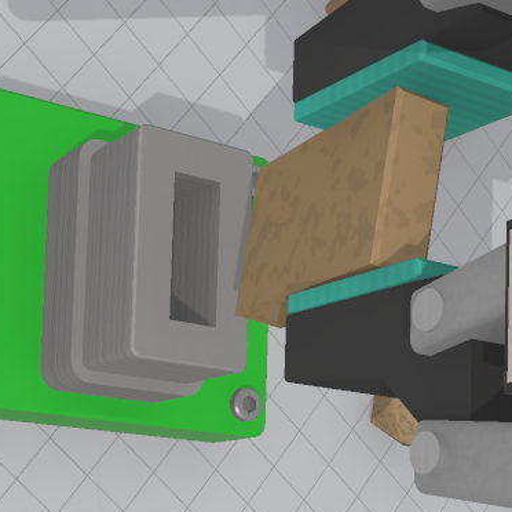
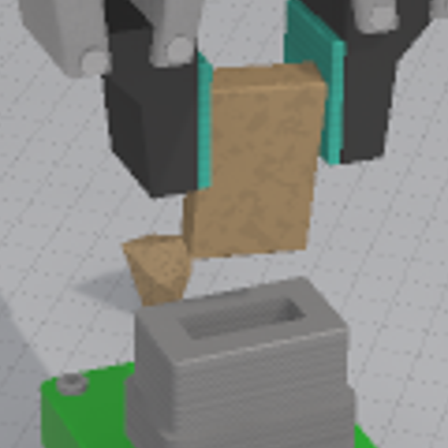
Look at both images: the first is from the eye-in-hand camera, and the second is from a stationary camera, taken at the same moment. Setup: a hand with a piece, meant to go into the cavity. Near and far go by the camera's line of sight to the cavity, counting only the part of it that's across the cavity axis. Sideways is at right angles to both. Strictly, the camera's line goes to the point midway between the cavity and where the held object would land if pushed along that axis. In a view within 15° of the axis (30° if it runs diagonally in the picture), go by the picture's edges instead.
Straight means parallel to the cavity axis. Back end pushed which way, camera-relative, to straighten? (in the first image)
Away from the camera.
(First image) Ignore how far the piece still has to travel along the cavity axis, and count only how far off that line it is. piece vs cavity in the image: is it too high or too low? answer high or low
low
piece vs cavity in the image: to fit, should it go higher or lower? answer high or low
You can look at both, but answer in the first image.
high
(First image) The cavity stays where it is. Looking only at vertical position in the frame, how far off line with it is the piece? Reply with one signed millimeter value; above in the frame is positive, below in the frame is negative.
-3.6 mm
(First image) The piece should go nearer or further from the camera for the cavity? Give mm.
Nearer, 3.0 mm.
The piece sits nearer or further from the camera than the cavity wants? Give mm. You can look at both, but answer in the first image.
Further, 3.0 mm.
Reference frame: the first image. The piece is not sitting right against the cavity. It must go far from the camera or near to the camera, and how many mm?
Near to the camera, by 3.0 mm.
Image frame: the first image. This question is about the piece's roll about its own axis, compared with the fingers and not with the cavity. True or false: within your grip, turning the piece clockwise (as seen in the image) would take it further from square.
True
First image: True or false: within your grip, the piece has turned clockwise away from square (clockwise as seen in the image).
True
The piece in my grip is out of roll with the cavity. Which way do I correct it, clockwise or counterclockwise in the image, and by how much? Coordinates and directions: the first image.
Counterclockwise, by 8°.
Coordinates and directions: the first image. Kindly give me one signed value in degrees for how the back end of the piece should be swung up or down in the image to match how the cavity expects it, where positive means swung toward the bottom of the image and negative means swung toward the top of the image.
+3°
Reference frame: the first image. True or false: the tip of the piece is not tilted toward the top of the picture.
True
